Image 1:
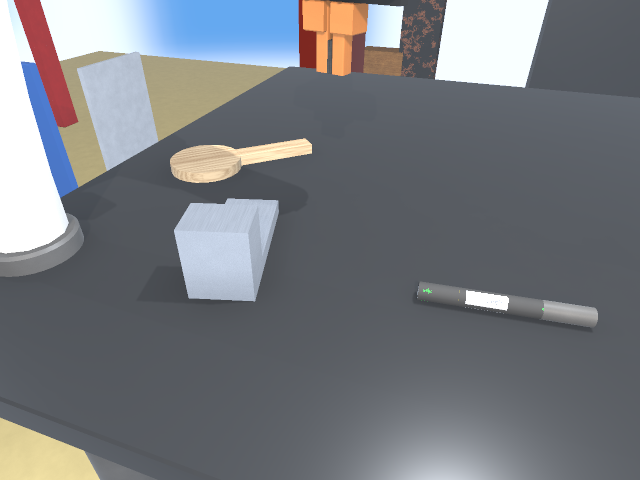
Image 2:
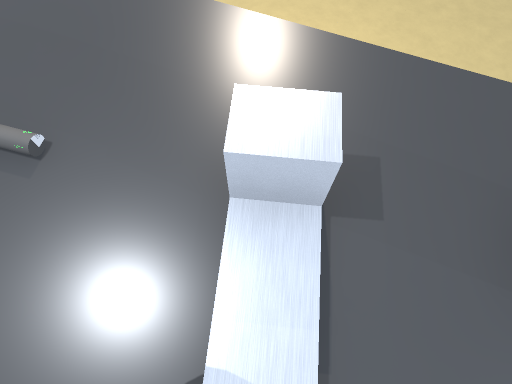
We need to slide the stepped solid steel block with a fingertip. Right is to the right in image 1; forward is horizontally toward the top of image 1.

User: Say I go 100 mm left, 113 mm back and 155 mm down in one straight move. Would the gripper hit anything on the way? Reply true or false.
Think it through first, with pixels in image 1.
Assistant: Path of the gripper's tip: [333, 72] to [226, 271]
Height above the table: 155 mm to 0 mm
After 168 mm, a finger hits the stepped solid steel block at [257, 205].
Answer: true
